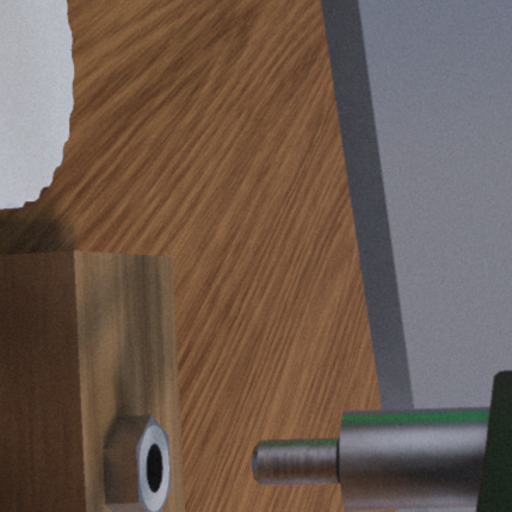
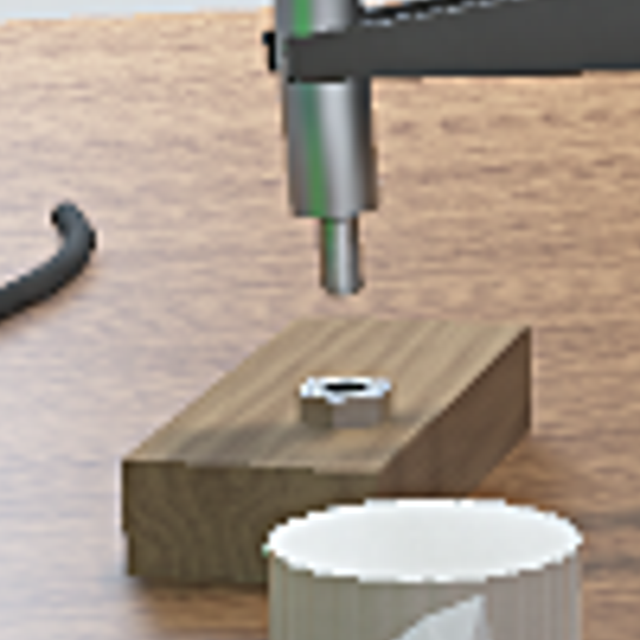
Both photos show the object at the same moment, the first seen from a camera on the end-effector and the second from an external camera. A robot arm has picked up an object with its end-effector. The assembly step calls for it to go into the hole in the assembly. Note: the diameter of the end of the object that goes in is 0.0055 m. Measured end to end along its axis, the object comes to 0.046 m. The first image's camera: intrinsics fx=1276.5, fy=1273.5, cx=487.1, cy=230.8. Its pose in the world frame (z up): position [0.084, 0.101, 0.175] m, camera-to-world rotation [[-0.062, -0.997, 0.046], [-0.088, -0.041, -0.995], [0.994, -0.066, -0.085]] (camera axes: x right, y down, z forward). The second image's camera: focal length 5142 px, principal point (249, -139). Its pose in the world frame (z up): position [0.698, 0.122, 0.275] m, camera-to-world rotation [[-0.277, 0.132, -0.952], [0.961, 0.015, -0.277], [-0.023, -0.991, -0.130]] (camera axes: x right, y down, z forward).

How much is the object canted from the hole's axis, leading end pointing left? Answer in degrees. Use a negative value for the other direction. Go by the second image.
-4
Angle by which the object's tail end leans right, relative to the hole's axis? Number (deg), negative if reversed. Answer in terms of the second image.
-4
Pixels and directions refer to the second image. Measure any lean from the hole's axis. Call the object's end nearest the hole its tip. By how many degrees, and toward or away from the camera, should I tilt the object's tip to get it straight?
3 degrees, away from the camera.
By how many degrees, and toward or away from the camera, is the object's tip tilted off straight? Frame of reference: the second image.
3 degrees, toward the camera.
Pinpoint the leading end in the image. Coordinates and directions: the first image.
(254, 463)
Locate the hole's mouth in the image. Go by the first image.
(154, 467)
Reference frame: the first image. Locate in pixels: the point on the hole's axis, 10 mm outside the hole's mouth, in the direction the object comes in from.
(234, 463)
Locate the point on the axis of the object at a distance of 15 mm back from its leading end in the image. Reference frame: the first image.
(378, 459)
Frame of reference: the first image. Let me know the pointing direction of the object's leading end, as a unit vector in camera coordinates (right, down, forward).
[-1.00, 0.03, 0.01]
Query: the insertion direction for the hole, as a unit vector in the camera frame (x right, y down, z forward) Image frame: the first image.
[-0.99, 0.07, 0.09]
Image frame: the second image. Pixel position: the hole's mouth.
(345, 387)
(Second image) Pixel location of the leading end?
(343, 294)
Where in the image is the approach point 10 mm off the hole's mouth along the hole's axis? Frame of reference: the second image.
(343, 312)
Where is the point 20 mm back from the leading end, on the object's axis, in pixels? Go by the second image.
(329, 142)
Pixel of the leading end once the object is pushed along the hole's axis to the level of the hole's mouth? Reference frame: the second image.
(345, 387)
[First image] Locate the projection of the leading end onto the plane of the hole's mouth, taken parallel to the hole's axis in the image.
(154, 468)
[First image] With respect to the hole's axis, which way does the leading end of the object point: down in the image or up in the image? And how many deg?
1° up
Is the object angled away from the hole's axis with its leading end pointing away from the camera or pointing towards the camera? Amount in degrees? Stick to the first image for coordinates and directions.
5° towards
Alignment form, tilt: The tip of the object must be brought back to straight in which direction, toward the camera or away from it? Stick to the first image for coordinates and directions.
The tip must be brought back 5° away from the camera.
